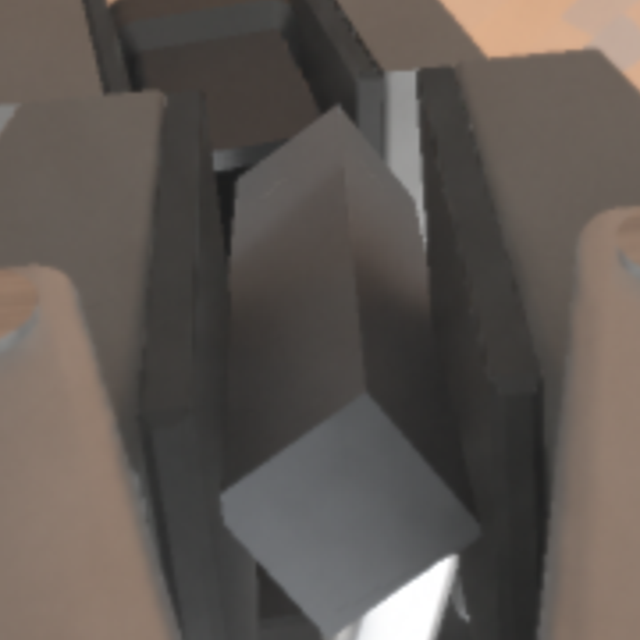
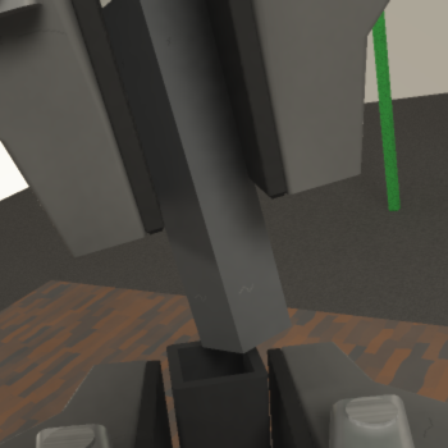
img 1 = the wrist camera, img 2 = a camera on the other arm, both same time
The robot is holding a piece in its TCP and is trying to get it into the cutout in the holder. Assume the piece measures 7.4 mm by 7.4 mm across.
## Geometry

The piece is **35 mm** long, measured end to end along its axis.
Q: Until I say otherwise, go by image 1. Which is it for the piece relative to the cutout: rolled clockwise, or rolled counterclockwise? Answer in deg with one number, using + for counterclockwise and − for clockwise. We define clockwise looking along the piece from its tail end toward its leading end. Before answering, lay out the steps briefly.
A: Across its leading end, its midline runs from (276, 225) to (376, 152)
Matched to the cutout, that would run from (263, 195) to (389, 182)
So it's rolled about 32° counterclockwise
=> 32
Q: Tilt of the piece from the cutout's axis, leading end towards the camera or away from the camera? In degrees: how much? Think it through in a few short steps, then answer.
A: If it were straight, the piece would be seen about 32° from end-on
It's seen about 20° from end-on
Its tail end leans 32 - 20 = 12° towards the camera, so its leading end points away from the camera
=> 12° away
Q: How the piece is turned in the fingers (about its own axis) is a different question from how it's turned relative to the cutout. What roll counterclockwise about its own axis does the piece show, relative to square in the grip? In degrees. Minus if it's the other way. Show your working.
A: Across its leading end, its midline runs from (276, 225) to (376, 152)
Square in the fingers, that would run from (263, 195) to (389, 183)
So it's rolled about 33° counterclockwise
=> 33
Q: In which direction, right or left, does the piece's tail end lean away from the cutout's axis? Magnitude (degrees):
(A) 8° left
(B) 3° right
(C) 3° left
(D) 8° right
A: A
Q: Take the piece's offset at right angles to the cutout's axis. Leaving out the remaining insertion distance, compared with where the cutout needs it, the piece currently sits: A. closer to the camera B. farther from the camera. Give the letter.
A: A
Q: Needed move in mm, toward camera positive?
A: -1.0 mm
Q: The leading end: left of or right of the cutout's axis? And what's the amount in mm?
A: 4.5 mm right
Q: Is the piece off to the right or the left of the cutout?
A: It's off to the right.
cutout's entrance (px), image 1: (257, 220)
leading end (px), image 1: (326, 189)
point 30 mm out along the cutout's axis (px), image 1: (383, 566)
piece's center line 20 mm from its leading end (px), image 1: (335, 337)
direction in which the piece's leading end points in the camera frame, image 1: [-0.02, -0.27, 0.96]
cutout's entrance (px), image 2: (214, 359)
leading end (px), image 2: (246, 336)
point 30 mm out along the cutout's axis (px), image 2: (186, 58)
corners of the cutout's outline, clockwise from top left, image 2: (177, 348), (241, 339), (254, 371), (183, 382)
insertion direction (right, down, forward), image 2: [0.08, 0.88, 0.46]
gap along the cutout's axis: 1.3 mm
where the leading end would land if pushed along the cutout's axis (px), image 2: (247, 346)
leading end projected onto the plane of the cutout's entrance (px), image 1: (321, 179)
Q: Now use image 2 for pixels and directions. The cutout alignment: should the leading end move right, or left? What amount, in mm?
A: 3.8 mm left
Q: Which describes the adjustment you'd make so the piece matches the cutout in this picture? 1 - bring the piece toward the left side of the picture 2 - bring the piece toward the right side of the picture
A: 1
